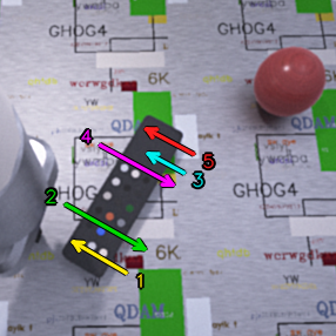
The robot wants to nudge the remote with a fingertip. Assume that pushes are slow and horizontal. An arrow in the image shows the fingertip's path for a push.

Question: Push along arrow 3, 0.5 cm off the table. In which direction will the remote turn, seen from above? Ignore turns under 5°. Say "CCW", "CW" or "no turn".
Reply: CCW
